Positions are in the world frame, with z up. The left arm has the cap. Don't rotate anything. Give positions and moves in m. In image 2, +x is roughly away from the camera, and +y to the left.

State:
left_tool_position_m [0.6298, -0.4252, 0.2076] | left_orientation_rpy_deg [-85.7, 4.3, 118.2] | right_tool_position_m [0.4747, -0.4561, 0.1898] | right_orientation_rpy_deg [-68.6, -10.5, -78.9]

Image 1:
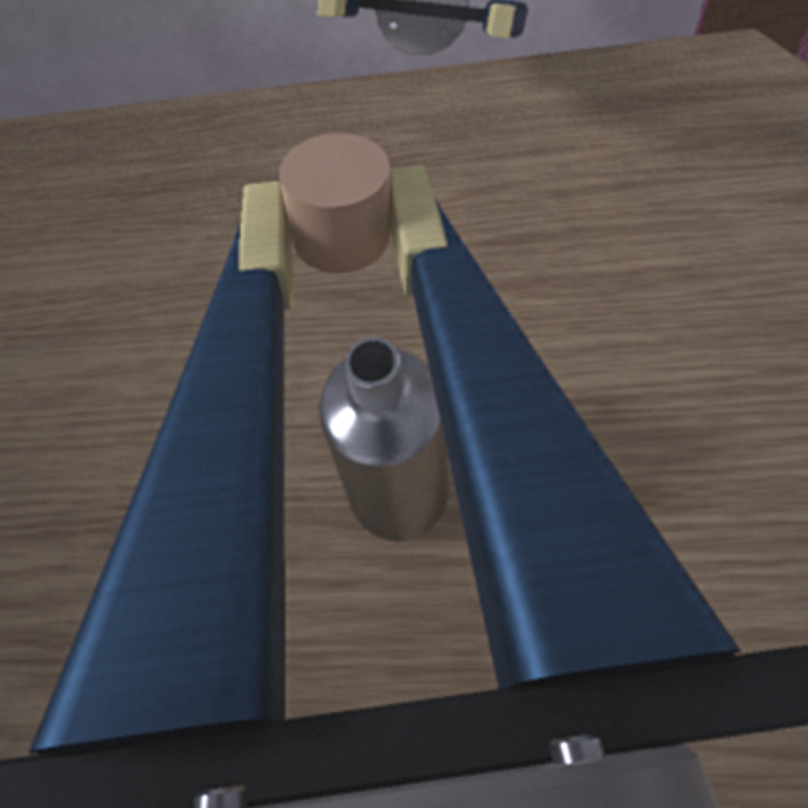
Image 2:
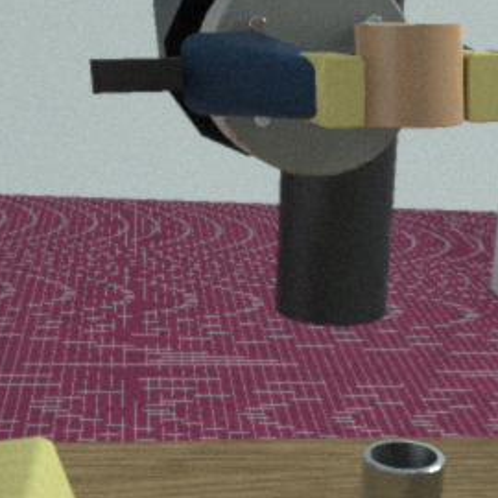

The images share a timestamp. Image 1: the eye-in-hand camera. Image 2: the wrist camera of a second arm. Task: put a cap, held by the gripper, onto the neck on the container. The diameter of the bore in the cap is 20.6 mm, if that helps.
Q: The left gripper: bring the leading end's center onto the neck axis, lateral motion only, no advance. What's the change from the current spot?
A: [-0.0121, -0.0063, 0.0000]
